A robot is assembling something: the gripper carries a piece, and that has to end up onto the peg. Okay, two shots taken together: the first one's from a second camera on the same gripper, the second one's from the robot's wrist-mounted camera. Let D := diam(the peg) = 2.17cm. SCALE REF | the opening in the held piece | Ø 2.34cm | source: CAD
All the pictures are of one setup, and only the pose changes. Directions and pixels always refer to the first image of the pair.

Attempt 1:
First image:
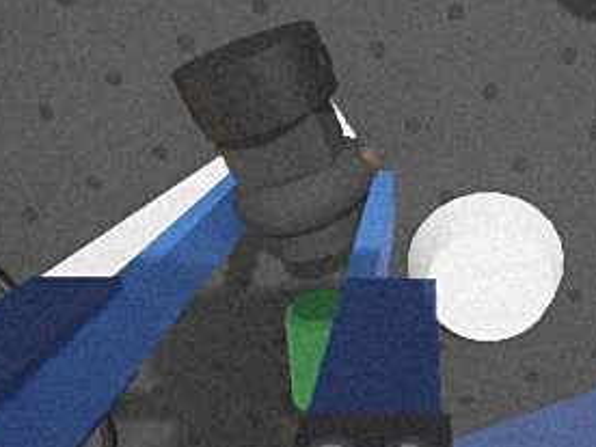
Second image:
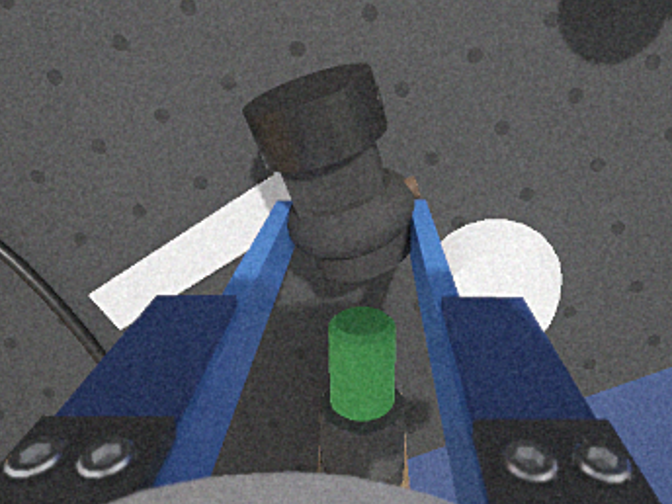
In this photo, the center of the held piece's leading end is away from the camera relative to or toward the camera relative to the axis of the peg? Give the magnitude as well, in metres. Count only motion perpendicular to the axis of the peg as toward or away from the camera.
0.0049 m away
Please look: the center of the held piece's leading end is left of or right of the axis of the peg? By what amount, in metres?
0.0021 m right

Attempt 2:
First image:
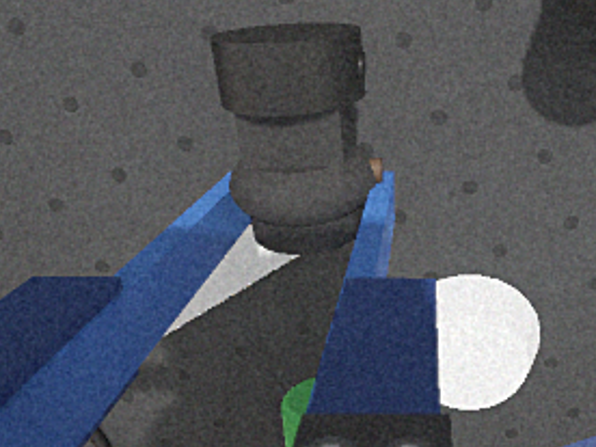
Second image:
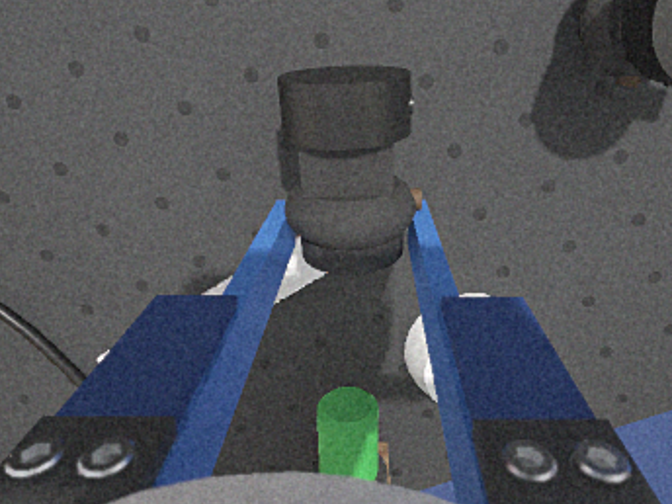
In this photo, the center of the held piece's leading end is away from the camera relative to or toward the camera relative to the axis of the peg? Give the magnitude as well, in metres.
0.0023 m away
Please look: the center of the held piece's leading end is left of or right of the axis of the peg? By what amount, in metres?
0.0028 m right

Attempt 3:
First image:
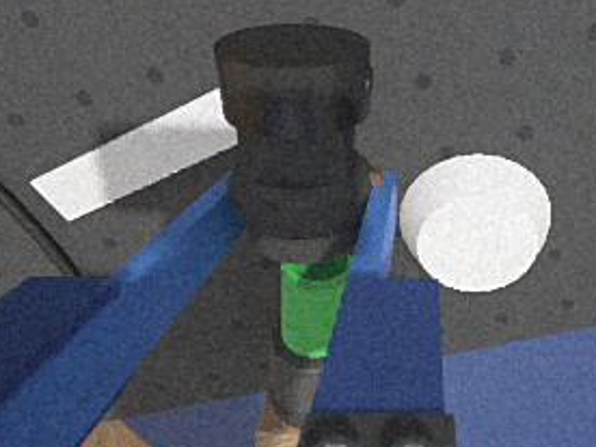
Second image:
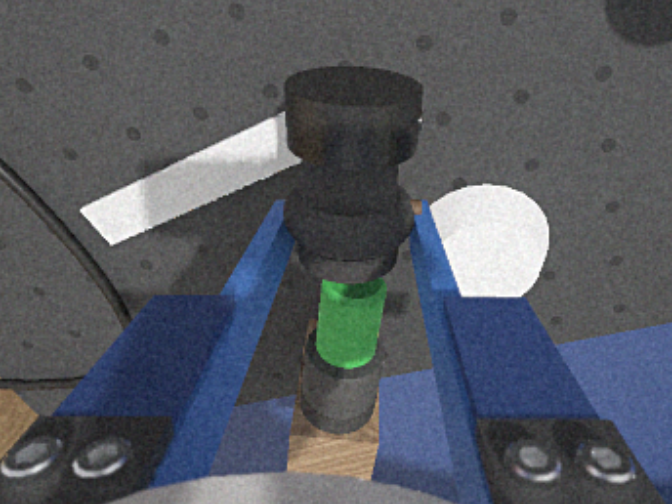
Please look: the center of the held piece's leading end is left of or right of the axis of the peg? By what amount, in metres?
0.0035 m left
